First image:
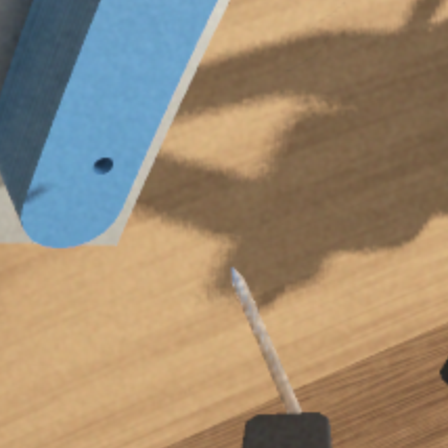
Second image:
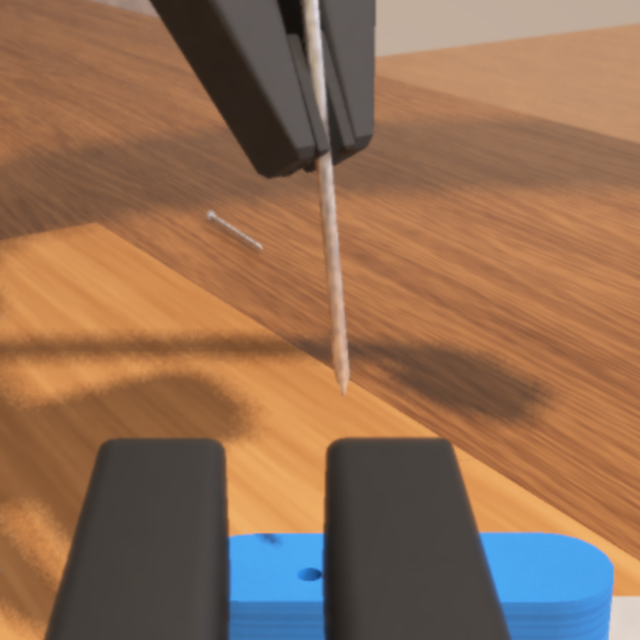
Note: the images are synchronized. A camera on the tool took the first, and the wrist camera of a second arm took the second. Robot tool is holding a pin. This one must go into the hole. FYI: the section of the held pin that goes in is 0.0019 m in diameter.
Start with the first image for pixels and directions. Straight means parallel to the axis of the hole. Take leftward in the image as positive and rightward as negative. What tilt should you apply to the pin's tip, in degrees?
6°
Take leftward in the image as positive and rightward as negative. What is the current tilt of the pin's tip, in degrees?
-6°
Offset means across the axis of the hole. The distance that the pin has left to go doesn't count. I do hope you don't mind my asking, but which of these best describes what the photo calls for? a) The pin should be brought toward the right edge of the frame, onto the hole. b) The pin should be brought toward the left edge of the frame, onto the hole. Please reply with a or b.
b
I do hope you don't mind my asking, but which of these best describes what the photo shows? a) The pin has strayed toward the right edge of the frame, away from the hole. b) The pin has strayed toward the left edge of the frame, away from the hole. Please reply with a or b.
a
